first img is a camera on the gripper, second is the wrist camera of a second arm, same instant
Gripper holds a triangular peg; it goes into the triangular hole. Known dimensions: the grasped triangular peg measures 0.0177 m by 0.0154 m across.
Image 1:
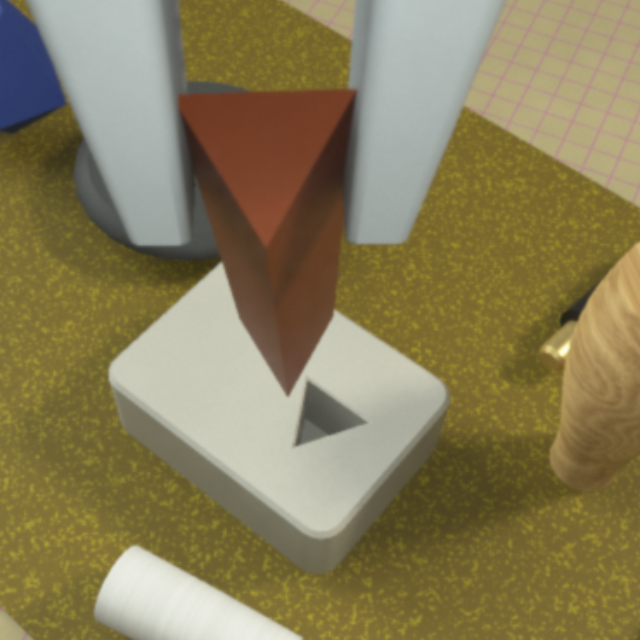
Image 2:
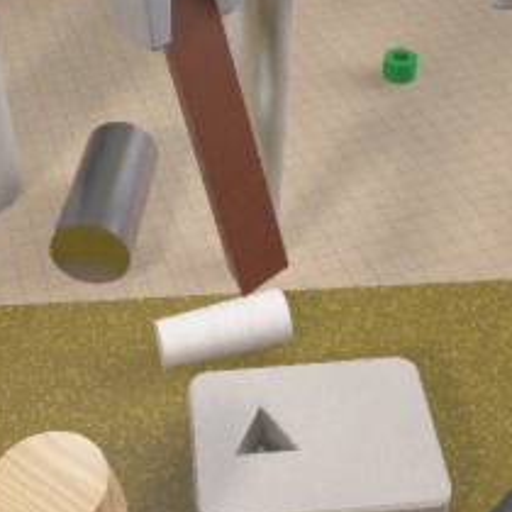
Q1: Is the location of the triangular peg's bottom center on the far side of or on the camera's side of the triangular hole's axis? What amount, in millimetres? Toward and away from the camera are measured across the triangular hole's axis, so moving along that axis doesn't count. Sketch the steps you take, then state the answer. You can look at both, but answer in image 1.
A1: Image 1: bottom at (286, 344), triangular hole at (323, 414)
Image 2: bottom at (254, 278), triangular hole at (264, 435)
Let g be the gap along the axis, d the offset away from image 1's camera, and s the offset to the right in image 1
s ≈ -8.5 mm
In image 1 it looks 12.6 mm out along the axis: 0.5 g + 0.87 d + 0.03 s = 12.6
In image 2 it looks 41.2 mm out along the axis: 0.59 g - 0.6 d - 0.55 s = 41.2
Solving: g = 48.6 mm, d = -13.1 mm
Answer: camera's side, 13.1 mm

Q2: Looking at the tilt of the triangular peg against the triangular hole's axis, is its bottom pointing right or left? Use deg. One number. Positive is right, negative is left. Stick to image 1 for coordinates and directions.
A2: +1

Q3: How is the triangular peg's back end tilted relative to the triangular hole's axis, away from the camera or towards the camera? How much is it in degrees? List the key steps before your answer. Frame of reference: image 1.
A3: If it were straight, the triangular peg would be seen about 34° from end-on
It's seen about 12° from end-on
Its back end leans 34 - 12 = 22° towards the camera, so its bottom points away from the camera
Answer: towards, 22°

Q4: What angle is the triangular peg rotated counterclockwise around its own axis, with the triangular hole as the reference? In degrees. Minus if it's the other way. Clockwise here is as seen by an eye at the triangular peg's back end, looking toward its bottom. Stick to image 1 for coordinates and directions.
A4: +40
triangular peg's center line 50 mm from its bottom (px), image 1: (278, 268)
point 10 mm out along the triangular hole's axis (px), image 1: (325, 393)
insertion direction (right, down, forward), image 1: [0.00, 0.51, 0.86]
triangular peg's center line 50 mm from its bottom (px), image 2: (204, 108)
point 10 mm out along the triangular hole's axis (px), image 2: (264, 414)
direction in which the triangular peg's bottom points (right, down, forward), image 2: [0.25, 0.90, 0.35]
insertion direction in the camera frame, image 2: [0.02, 0.78, 0.62]
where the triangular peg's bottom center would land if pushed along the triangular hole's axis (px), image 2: (255, 392)
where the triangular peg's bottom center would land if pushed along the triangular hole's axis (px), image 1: (284, 462)
